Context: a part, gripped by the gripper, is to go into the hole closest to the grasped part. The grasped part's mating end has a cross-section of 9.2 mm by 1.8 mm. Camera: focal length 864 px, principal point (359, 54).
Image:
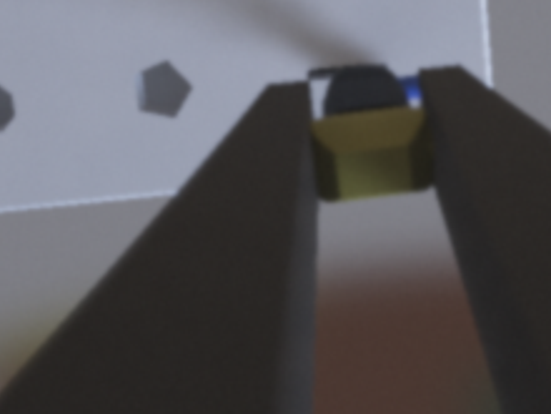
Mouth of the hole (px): (334, 72)
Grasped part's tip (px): (361, 70)
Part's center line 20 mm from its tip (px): (365, 103)
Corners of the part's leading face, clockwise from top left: (335, 68), (386, 62), (387, 72), (336, 78)
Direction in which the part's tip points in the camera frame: [-0.03, -0.22, 0.97]

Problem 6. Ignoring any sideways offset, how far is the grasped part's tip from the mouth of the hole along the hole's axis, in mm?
Can't tell exactly when looking along the axis: roughly 0 to 6 mm. A look from the side would help.
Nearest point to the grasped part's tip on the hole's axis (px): (334, 73)
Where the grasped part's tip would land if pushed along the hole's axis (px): (361, 70)

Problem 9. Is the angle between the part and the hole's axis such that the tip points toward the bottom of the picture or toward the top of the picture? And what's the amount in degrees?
3° up

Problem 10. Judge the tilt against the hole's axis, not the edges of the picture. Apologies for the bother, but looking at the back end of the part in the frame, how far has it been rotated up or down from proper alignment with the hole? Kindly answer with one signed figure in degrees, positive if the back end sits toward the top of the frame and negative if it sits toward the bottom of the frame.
-3°

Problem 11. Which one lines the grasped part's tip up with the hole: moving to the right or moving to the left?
Left

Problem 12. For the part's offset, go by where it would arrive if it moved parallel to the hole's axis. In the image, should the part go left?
Yes

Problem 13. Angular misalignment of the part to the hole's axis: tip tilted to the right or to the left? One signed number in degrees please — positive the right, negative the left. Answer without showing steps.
0
